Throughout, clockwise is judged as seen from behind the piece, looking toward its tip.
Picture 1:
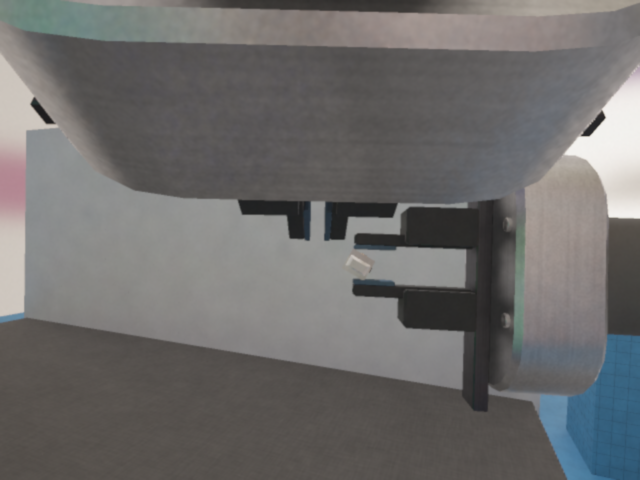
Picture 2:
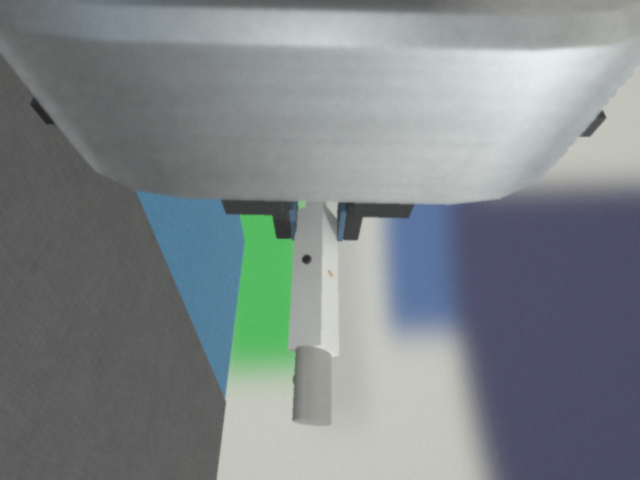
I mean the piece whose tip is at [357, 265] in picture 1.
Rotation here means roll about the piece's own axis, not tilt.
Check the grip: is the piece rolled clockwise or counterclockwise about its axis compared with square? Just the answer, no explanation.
counterclockwise
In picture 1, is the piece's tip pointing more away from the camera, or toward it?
toward
